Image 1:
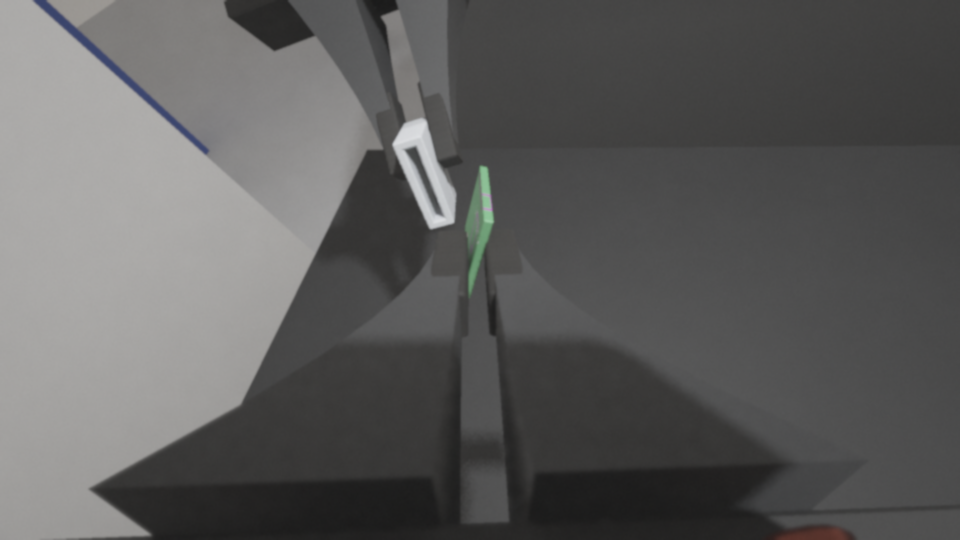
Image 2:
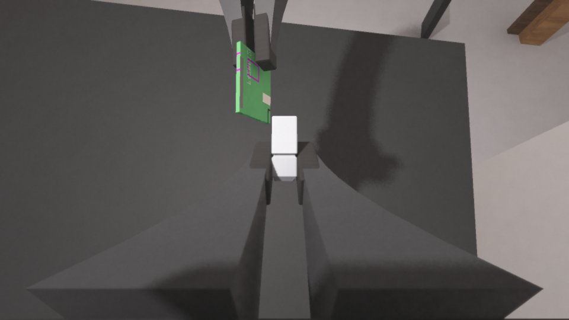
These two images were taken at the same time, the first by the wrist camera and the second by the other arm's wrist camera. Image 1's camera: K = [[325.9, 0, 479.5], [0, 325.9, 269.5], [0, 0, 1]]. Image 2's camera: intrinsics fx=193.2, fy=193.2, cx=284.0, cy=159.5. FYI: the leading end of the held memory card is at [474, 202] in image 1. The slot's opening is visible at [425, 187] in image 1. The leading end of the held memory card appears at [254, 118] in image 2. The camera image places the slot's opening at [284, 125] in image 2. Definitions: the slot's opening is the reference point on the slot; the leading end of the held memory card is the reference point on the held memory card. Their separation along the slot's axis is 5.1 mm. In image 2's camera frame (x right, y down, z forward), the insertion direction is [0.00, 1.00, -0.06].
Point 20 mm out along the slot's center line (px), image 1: [418, 218]
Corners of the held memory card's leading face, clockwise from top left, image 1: [480, 165], [487, 167], [469, 233], [463, 232]
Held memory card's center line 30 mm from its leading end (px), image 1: [476, 258]
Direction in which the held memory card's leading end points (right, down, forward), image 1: [-0.03, -0.63, 0.78]
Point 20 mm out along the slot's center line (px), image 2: [284, 82]
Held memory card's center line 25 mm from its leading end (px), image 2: [255, 69]
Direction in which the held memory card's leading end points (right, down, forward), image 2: [0.00, 1.00, -0.06]
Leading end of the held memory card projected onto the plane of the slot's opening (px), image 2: [254, 129]
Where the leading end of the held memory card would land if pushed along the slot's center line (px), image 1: [474, 195]

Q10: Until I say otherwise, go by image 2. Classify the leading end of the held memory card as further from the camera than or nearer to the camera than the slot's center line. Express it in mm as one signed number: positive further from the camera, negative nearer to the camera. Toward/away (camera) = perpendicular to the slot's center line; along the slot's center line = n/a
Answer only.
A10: 8.3

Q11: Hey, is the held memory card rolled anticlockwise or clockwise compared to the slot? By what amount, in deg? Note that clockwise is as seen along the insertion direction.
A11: Clockwise, 29°

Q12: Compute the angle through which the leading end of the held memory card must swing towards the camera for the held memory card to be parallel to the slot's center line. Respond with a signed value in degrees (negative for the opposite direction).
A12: 0

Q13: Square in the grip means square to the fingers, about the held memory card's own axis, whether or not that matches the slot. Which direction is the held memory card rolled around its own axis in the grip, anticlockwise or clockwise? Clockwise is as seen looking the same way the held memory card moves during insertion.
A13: Clockwise

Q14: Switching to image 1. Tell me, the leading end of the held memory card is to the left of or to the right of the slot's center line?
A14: Right

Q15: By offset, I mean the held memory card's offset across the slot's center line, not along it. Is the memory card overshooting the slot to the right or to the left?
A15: right
